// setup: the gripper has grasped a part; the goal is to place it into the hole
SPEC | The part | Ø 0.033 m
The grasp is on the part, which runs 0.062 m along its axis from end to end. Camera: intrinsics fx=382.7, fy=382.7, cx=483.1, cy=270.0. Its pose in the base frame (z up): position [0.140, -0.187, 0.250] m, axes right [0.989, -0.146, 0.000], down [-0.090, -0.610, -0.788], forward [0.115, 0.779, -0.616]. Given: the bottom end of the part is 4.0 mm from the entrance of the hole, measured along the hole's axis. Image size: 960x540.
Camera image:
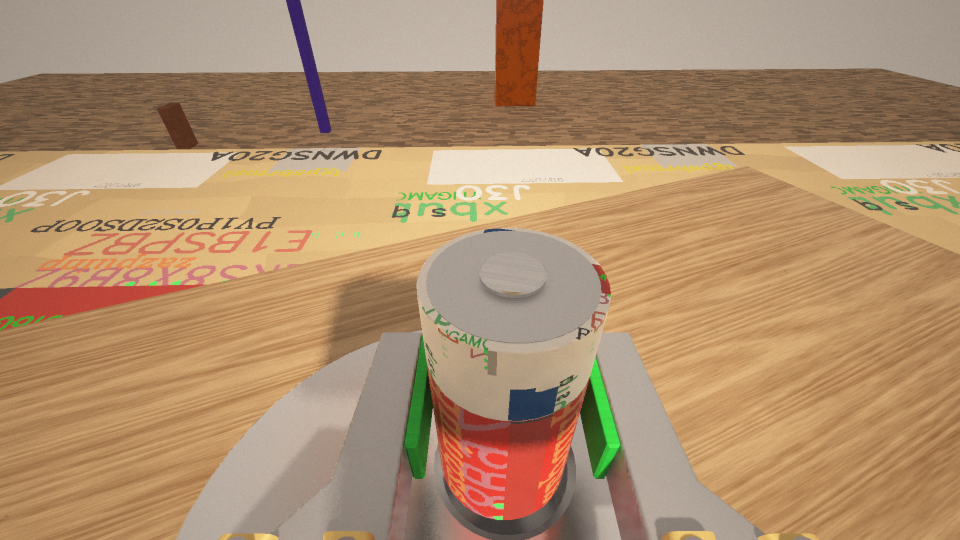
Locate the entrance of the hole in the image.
[504, 459]
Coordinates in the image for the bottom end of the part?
[502, 451]
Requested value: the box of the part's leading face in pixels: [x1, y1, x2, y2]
[441, 398, 563, 520]
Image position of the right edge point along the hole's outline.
[568, 466]
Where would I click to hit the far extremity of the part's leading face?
[505, 398]
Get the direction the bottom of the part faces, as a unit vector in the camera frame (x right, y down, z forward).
[0.00, 0.79, 0.62]
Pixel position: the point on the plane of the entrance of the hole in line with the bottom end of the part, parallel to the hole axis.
[501, 459]
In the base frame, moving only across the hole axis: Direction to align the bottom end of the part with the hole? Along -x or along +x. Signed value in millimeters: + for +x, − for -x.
0.8
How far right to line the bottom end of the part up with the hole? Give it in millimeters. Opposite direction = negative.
0.8
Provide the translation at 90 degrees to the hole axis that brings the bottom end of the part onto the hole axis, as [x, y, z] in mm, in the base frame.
[0.8, -0.2, 0.0]
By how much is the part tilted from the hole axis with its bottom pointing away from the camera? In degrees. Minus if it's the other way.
0
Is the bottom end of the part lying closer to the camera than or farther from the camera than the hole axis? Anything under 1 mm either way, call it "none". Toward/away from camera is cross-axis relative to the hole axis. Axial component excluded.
none
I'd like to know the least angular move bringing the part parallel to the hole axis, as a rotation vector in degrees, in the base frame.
[0, 0, 0]
